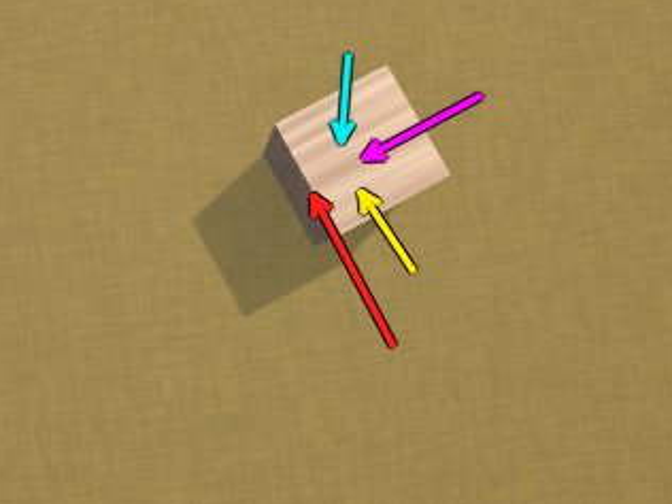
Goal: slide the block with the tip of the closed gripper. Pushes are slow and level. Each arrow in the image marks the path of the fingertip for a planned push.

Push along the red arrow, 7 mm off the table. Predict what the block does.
It slides, and turns clockwise by about 25° (seen from above).
